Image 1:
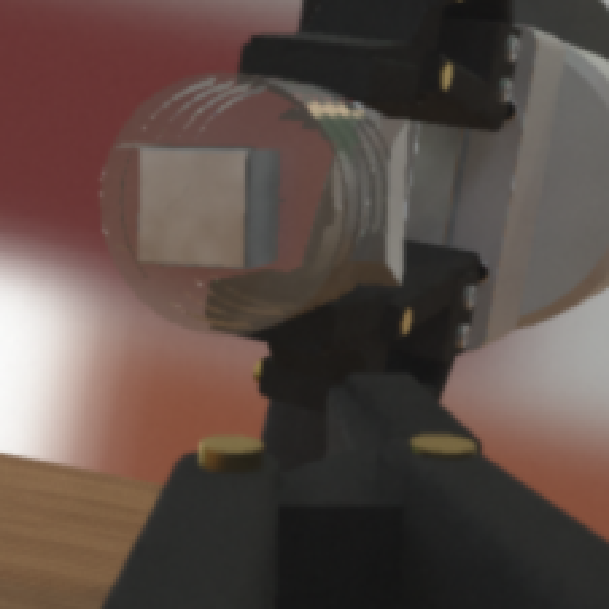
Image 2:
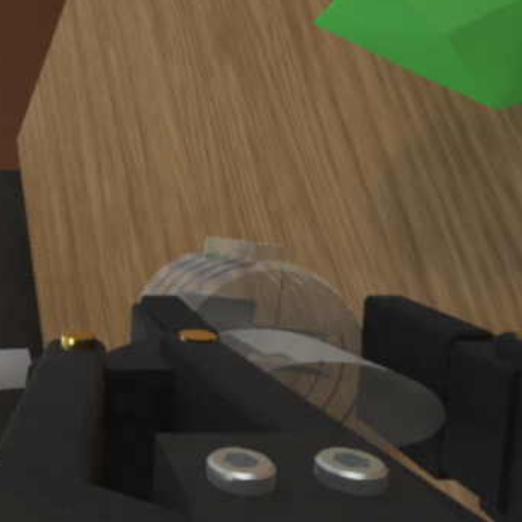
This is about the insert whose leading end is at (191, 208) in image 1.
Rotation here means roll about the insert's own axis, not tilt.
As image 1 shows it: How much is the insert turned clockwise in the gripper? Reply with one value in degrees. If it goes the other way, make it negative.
-7
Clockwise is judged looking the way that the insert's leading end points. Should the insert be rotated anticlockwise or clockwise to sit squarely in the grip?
Anticlockwise
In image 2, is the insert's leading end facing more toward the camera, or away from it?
Away
